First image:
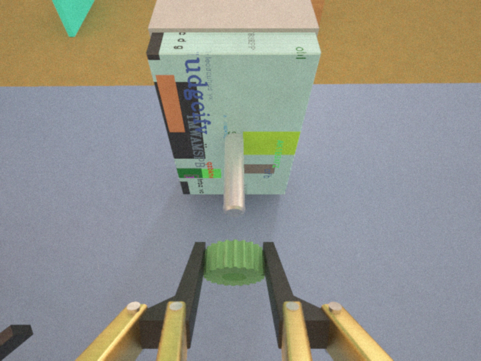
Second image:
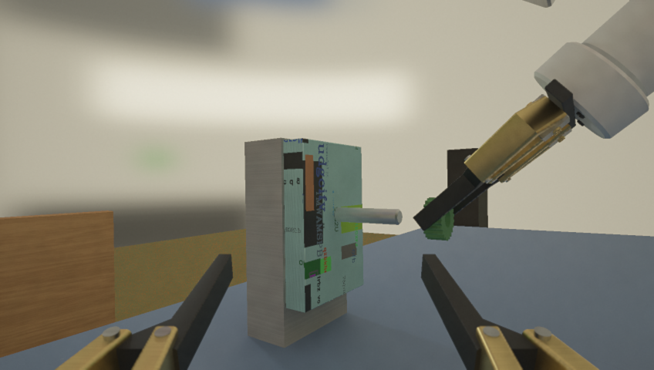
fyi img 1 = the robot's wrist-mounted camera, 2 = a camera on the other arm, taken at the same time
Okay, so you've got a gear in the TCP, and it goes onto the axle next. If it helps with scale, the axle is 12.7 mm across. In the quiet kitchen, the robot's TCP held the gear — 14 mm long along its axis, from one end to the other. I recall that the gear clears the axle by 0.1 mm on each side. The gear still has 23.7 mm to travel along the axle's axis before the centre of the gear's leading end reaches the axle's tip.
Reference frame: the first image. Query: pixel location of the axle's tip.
(234, 213)

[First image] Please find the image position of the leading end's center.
(234, 251)

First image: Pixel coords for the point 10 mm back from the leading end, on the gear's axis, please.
(234, 269)

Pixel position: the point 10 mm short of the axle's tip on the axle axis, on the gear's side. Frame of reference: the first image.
(234, 228)

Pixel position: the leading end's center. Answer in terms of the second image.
(429, 218)

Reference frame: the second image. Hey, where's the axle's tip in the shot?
(399, 217)

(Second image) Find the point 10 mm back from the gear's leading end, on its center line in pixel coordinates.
(442, 218)

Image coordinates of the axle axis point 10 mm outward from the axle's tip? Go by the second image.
(411, 217)

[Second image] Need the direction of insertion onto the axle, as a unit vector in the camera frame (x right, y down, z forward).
[-0.82, 0.01, 0.58]

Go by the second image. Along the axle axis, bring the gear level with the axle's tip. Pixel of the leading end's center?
(399, 217)

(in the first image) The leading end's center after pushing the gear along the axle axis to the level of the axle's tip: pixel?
(234, 213)

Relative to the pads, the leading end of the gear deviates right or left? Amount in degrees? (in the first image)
0 degrees

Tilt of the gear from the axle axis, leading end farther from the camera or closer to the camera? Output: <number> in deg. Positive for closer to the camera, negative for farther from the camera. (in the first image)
0

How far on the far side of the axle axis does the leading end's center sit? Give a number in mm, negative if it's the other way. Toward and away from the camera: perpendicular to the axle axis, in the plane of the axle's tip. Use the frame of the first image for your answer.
0.0

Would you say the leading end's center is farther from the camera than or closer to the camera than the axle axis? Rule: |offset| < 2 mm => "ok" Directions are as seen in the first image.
ok

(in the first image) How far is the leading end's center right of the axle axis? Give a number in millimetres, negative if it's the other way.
0.1
